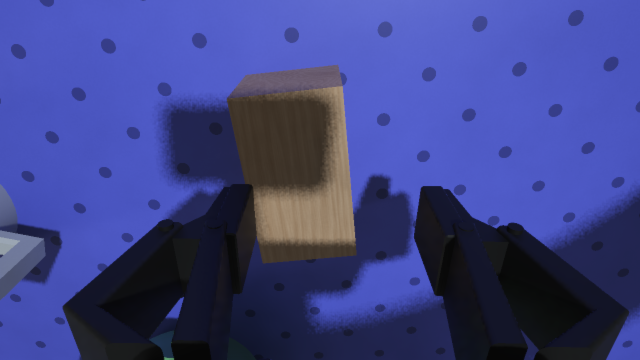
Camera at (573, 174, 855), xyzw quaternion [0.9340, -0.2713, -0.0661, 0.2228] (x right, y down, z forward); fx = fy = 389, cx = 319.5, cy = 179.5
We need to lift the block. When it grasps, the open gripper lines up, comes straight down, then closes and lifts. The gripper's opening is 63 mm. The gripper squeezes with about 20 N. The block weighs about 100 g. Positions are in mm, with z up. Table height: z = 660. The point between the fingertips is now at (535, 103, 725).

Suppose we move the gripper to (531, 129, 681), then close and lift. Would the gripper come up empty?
No

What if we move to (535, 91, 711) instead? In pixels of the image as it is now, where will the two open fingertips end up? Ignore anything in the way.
(277, 214) and (422, 216)

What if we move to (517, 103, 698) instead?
(232, 198) and (368, 199)

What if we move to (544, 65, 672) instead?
(324, 203) and (440, 205)

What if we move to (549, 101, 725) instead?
(287, 198) and (452, 200)

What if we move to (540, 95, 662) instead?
(288, 156) and (405, 157)

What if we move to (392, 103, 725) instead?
(14, 348) and (145, 349)

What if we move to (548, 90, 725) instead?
(301, 219) and (461, 221)
